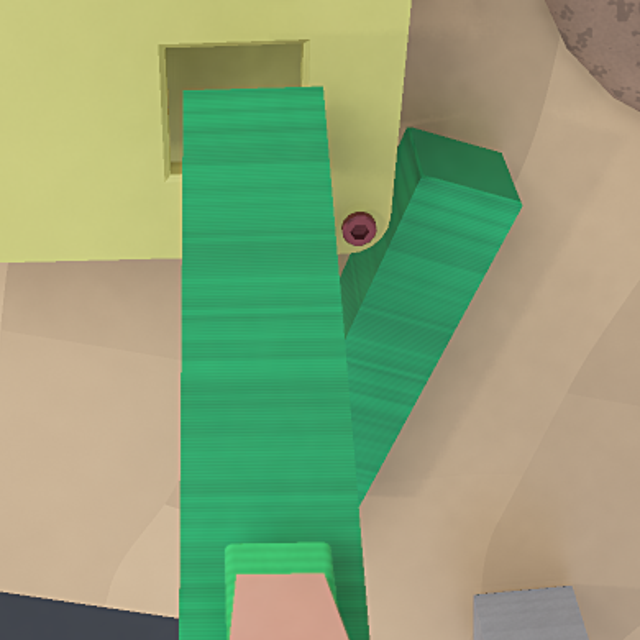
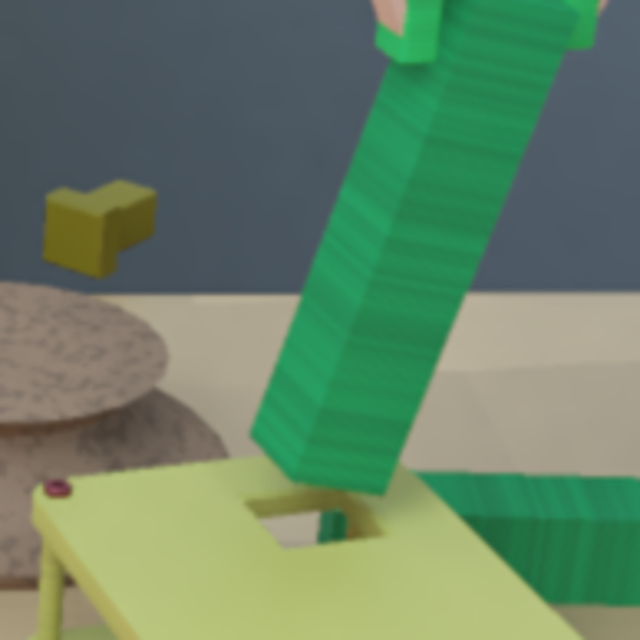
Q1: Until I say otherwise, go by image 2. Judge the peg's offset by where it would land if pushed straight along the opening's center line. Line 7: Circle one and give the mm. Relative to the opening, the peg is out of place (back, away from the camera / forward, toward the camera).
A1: Back, away from the camera, 2.4 mm

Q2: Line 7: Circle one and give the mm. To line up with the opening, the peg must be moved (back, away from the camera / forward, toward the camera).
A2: Forward, toward the camera, 2.4 mm

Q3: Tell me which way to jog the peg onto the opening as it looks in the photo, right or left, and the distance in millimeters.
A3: Right, 1.1 millimeters

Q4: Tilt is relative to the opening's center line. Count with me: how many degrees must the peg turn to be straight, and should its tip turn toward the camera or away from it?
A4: 7 degrees, away from the camera.

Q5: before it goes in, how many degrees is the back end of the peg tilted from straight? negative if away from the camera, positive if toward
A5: -7°

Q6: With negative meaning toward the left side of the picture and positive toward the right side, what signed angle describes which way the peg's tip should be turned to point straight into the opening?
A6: +14°
